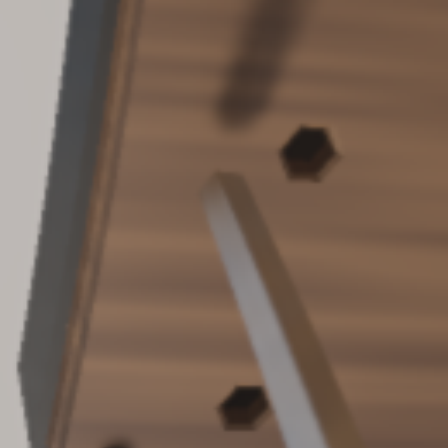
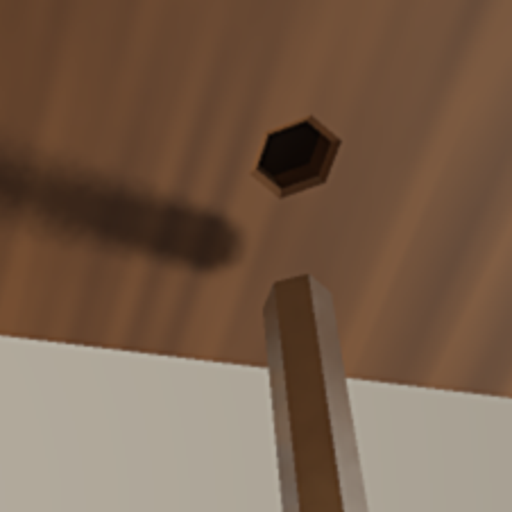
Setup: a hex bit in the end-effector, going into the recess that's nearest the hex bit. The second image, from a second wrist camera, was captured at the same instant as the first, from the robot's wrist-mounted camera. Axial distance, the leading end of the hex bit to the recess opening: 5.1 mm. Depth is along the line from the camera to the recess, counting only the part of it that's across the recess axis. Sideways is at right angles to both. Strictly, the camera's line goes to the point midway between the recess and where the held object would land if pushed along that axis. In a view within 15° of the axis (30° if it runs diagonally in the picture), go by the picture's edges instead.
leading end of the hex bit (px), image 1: (224, 194)
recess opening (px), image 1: (311, 153)
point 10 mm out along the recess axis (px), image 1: (342, 204)
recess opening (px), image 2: (295, 157)
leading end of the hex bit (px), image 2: (296, 298)
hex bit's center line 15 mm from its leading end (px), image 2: (310, 406)
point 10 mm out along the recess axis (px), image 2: (329, 206)
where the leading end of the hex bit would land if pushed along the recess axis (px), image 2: (280, 271)
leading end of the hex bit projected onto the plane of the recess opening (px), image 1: (211, 168)

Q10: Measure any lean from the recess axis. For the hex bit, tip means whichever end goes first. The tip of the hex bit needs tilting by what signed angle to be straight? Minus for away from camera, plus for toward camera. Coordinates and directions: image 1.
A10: +10.4°

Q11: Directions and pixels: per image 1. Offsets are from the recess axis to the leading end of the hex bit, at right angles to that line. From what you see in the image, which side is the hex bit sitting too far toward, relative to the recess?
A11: The left

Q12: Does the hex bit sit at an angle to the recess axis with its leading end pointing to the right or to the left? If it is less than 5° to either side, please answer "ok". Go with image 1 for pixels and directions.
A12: ok

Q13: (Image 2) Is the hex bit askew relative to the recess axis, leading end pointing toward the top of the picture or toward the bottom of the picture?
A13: up

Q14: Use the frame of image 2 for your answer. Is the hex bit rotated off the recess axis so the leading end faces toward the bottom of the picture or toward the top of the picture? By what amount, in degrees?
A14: 5.8° up
